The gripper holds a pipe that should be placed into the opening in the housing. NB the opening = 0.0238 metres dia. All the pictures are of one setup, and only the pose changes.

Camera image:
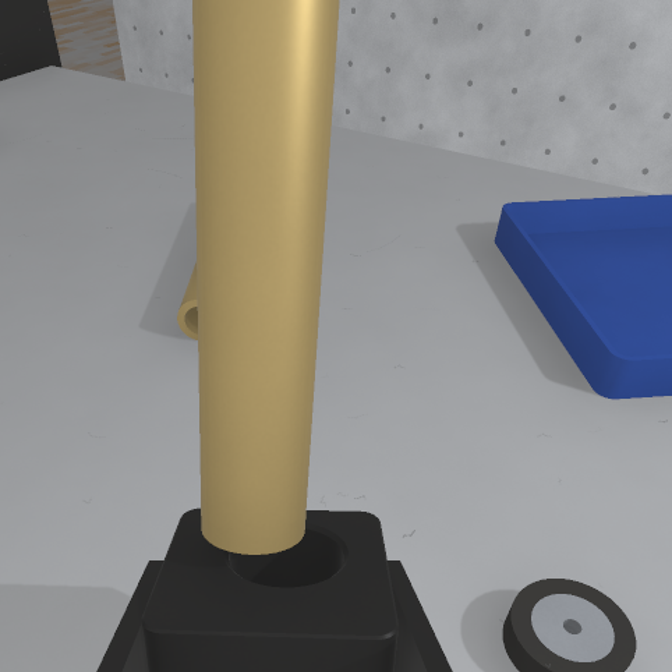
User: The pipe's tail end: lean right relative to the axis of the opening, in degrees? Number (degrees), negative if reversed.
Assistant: 3
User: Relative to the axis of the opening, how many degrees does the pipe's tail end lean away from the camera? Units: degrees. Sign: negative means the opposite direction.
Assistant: 1
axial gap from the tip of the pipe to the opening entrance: 5.3 mm

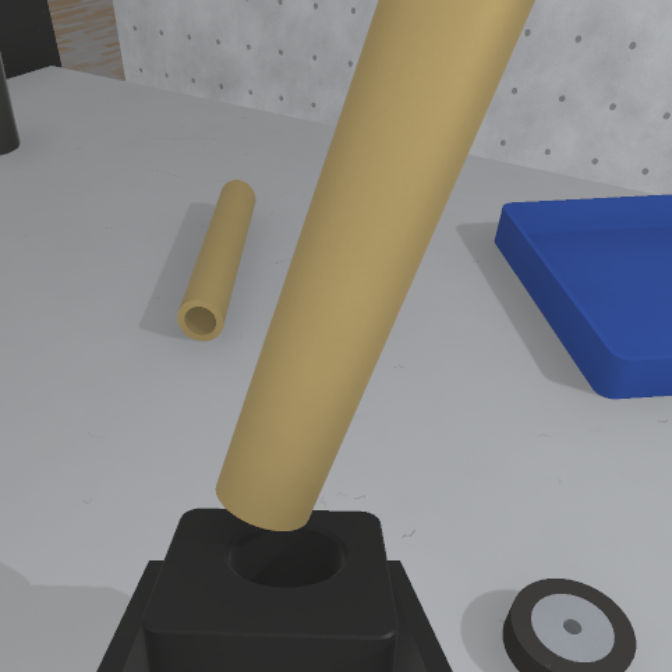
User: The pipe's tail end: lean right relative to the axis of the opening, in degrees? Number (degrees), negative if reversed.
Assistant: 19
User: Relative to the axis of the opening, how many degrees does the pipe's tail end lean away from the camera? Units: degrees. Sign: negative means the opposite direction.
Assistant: -4
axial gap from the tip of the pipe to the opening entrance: 7.3 mm

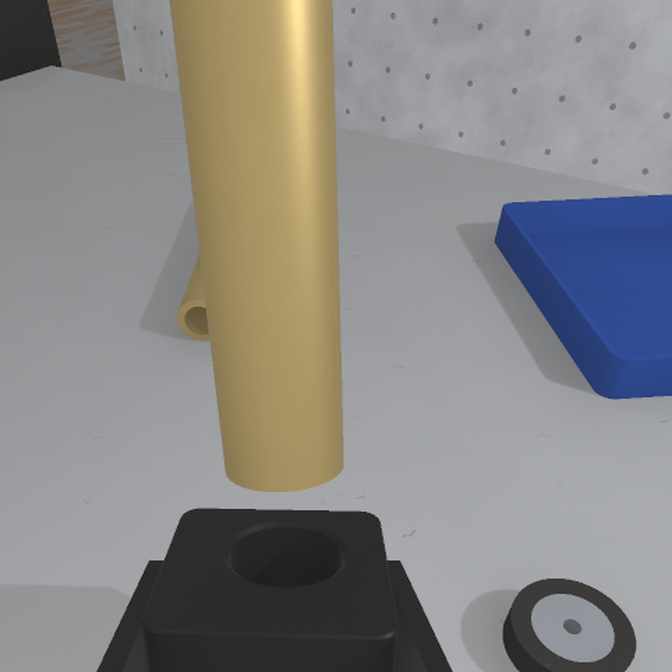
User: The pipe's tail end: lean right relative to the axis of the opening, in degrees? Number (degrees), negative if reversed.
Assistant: -4
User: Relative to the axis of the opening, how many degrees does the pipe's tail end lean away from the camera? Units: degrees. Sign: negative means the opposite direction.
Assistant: 0
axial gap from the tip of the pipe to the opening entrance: 23.4 mm

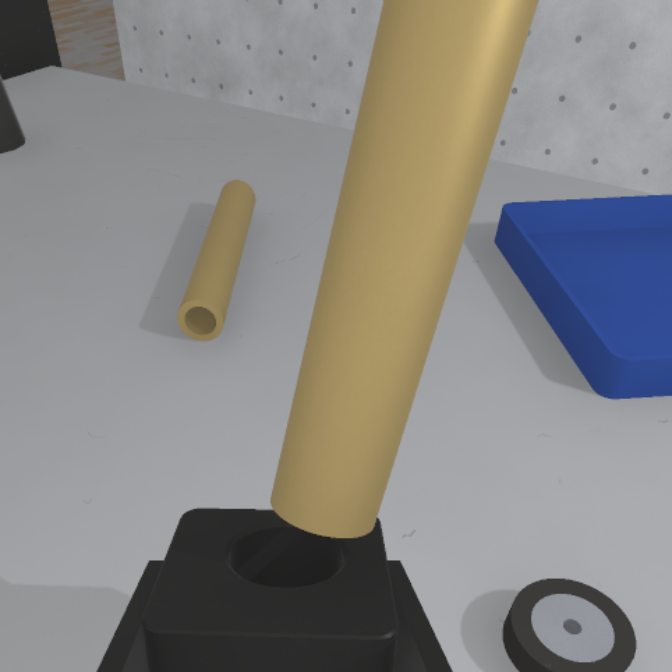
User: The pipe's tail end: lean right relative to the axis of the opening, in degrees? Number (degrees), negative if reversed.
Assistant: 12
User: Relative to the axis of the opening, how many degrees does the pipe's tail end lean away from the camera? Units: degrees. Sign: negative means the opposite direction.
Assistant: 2
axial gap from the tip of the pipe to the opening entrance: 10.4 mm

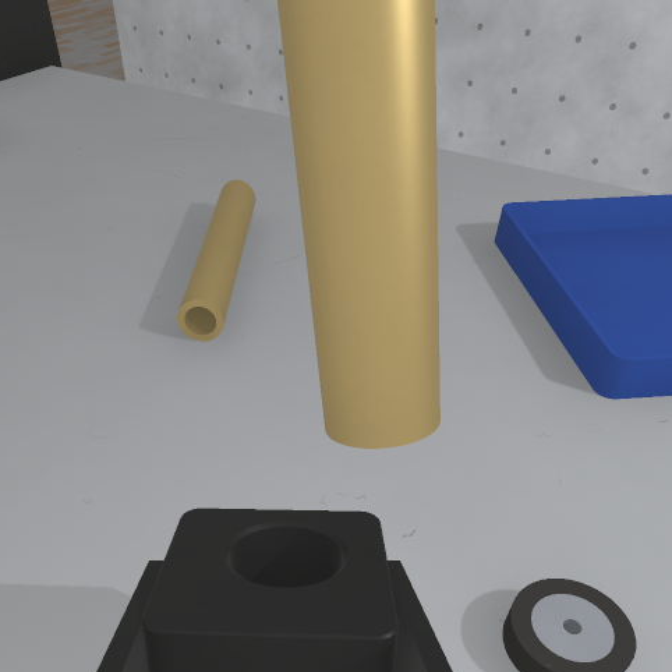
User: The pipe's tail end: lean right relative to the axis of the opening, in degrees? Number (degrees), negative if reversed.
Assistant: -7
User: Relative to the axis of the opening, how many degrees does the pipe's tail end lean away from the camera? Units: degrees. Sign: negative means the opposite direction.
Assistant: -3
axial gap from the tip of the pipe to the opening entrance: 28.1 mm

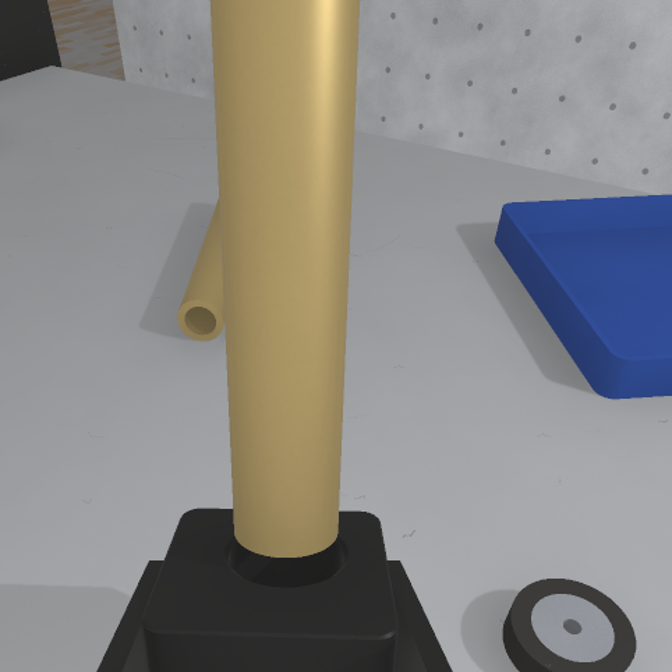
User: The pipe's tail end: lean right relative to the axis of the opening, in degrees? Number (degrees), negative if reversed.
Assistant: 0
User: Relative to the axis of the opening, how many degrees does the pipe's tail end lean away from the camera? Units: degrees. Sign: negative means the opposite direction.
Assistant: 0
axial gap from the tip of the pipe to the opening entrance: 5.1 mm
